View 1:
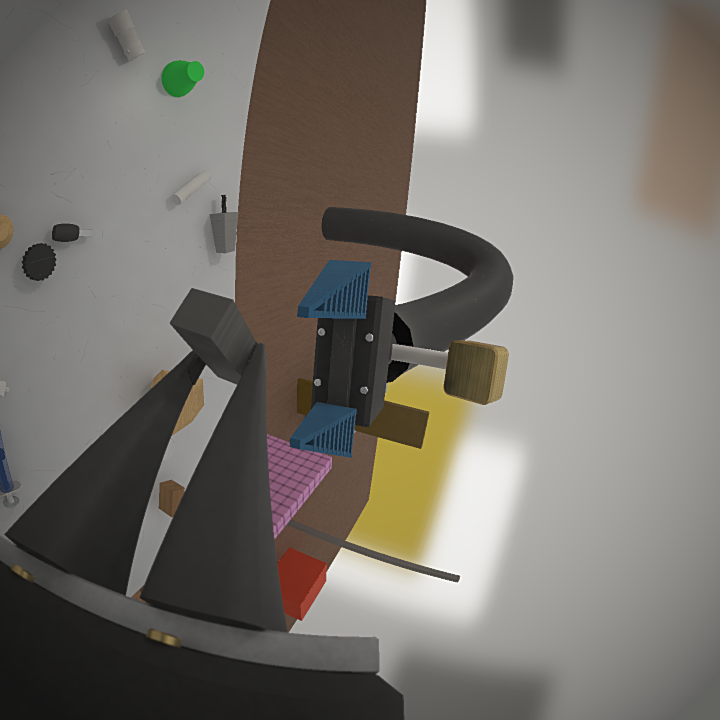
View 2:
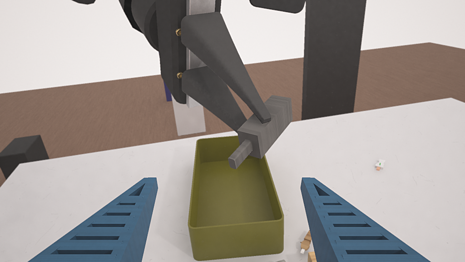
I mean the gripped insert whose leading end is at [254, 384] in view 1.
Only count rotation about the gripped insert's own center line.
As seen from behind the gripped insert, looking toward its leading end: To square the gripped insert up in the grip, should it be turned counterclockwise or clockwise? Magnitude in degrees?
Counterclockwise, 19 degrees
